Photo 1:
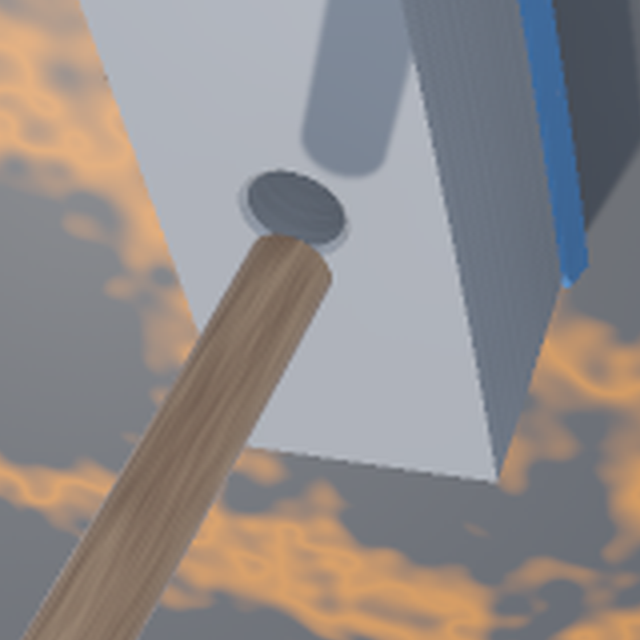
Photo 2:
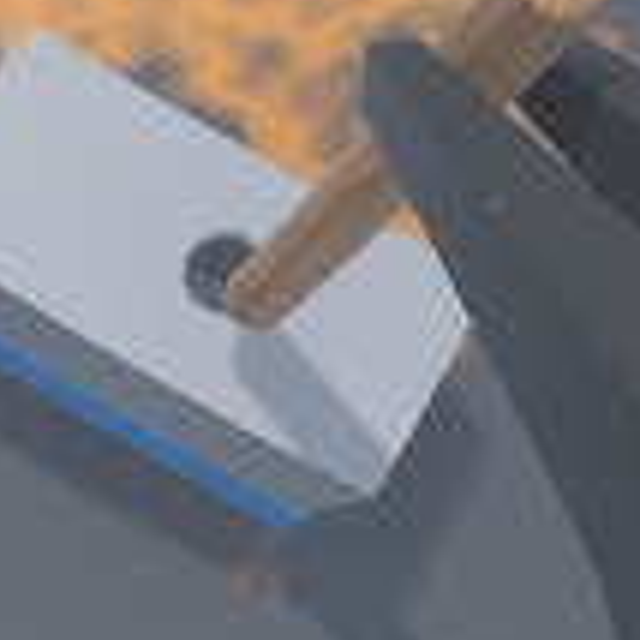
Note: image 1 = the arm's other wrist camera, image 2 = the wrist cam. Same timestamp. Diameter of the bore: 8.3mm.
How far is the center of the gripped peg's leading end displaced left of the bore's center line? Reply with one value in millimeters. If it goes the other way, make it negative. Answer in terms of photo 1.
-2

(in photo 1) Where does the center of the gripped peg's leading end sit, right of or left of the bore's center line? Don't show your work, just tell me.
Right

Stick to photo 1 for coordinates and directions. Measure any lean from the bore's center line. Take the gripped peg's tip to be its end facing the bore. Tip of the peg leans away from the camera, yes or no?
No

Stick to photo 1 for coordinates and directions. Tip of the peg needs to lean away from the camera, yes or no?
Yes

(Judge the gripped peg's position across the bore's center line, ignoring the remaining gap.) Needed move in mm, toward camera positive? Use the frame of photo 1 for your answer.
-4 mm

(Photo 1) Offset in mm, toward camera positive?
4 mm

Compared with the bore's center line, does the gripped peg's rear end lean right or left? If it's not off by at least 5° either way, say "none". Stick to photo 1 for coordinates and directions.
none

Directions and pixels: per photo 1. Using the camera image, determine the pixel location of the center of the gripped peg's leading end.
(293, 261)

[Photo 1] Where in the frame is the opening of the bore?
(293, 214)

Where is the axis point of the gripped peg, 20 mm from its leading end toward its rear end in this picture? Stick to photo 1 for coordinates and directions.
(178, 467)

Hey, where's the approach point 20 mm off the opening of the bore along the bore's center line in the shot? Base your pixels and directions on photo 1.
(205, 403)

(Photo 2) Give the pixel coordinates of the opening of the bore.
(227, 273)

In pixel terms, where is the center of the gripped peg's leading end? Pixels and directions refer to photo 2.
(255, 299)

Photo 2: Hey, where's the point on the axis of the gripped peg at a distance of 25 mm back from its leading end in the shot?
(340, 216)

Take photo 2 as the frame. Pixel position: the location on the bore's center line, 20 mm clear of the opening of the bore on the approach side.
(282, 228)

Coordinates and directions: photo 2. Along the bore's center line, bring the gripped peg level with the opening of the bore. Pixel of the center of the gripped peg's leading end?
(235, 313)

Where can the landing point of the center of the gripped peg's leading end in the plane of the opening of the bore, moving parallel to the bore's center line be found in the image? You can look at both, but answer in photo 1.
(325, 190)

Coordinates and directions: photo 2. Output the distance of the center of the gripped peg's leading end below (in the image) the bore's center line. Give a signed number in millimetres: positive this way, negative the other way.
+4

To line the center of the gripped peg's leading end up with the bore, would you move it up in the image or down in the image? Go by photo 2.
Up
